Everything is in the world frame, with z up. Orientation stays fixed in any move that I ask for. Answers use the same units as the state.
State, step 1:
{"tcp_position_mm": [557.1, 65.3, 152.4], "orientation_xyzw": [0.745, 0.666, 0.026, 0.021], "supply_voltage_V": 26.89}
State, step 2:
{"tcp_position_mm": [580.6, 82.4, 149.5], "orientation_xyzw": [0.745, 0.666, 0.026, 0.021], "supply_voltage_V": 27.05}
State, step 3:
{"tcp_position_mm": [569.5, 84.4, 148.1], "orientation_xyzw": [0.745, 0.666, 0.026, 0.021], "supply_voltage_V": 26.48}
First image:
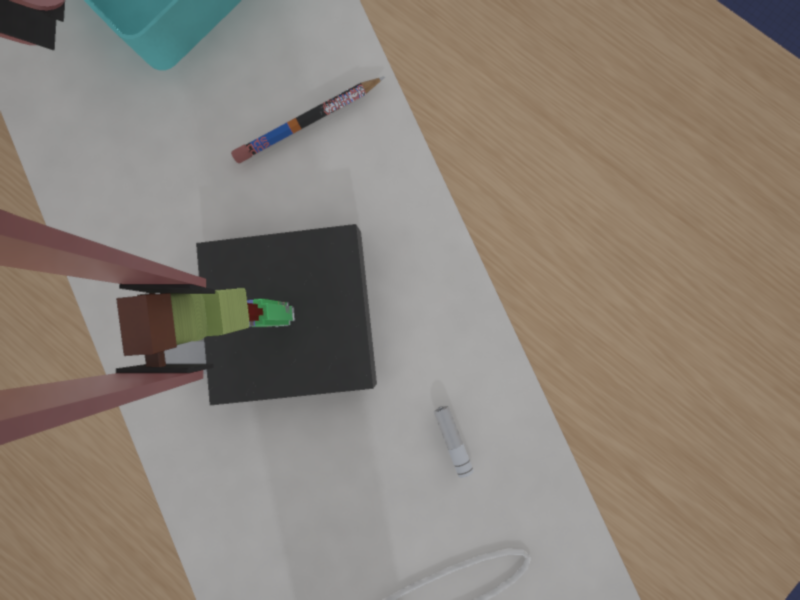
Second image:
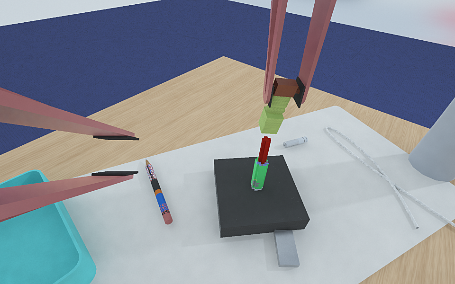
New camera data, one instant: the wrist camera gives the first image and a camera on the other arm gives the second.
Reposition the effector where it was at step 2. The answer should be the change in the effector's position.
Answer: [11.1, -2.0, 1.4]
